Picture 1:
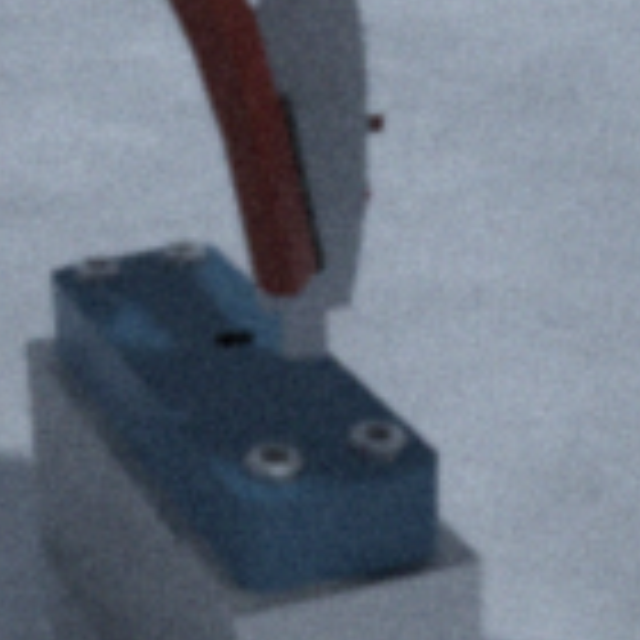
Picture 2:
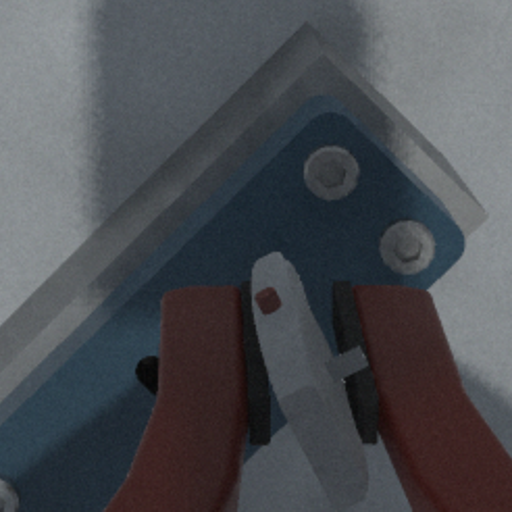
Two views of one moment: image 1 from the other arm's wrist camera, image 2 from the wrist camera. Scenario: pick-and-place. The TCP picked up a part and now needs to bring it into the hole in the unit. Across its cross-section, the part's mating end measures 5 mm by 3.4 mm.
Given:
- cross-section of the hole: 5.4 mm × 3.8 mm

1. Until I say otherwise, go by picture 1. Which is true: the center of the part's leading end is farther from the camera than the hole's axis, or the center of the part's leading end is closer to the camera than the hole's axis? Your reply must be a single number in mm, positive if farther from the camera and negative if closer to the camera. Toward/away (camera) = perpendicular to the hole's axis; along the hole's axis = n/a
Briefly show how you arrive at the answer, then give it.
Picture 1: tip at [303, 351], hole at [234, 338]
Picture 2: tip at [283, 280], hole at [157, 376]
Let g be the gap along the axis, d the offset away from picture 1's camera, and s the offset to the right in picture 1
s ≈ 7.7 mm
In picture 1 it looks -1.6 mm out along the axis: 0.9 g + 0.44 d - 0.01 s = -1.6
In picture 2 it looks 11.9 mm across the axis (right is positive): -0.87 d - 0.5 s = 11.9
Solving: g = 7.2 mm, d = -18.1 mm
So: -18.1
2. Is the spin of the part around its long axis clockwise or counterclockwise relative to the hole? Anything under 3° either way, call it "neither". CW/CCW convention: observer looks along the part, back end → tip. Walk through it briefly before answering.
Across its tip, its midline runs from [280, 352] to [325, 351]
Matched to the hole, that would run from [282, 356] to [323, 347]
So it's rolled about 18° clockwise
So: Clockwise
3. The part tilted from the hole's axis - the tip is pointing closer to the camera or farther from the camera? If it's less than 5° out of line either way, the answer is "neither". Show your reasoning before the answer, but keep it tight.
If it were straight, the part would be seen about 63° from end-on
It's seen about 61° from end-on
Its back end leans 63 - 61 = 2° closer to the camera, so its tip points farther from the camera
So: neither
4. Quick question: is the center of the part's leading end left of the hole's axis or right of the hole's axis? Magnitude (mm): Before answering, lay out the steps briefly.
Tip at [303, 351], hole at [234, 338]
Gap along the axis ≈ 7.2 mm
Pushed straight in, it lands at [303, 409]
Its miss has a component of 67.7 px right
Scale that way ≈ 8.75 px/mm
Offset = 67.7 / 8.75 = 7.7 mm
So: Right, 7.7 mm
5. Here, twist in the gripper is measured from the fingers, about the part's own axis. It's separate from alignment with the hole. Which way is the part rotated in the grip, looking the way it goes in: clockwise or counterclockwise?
counterclockwise
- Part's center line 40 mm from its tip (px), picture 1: [306, 5]
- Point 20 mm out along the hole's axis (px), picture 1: [230, 183]
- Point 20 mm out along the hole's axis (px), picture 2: [145, 458]
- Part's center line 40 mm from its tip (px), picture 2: [322, 438]
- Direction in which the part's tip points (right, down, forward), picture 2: [0.02, -0.08, 1.00]
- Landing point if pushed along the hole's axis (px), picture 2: [280, 259]
